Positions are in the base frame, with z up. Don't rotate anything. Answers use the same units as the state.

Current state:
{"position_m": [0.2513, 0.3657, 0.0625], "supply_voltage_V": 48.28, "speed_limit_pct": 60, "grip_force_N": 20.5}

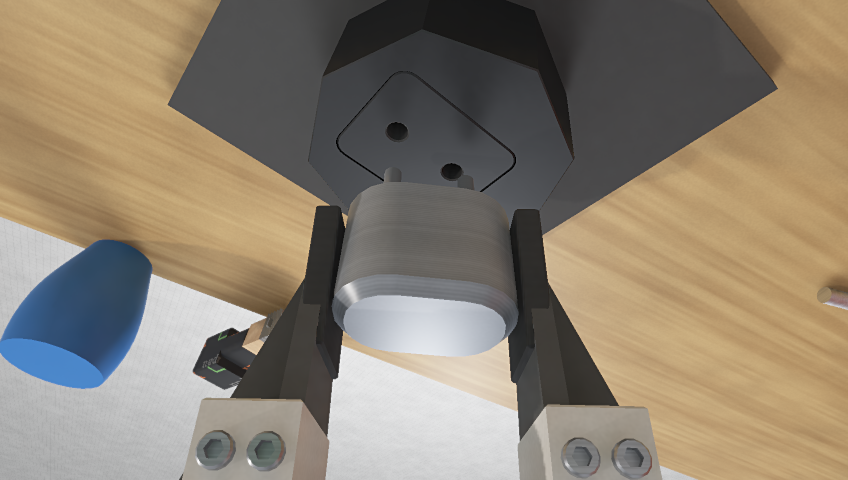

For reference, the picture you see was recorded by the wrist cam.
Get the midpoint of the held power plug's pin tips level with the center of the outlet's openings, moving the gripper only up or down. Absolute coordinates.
[0.2513, 0.3657, 0.0561]
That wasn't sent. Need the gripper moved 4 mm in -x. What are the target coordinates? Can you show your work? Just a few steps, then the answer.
Now at [0.2513, 0.3657, 0.0625]
Move by [-0.0040, 0.0000, 0.0000]
x: 0.2513 - 0.0040 = 0.2473
y: 0.3657 + 0.0000 = 0.3657
z: 0.0625 + 0.0000 = 0.0625
Answer: [0.2473, 0.3657, 0.0625]
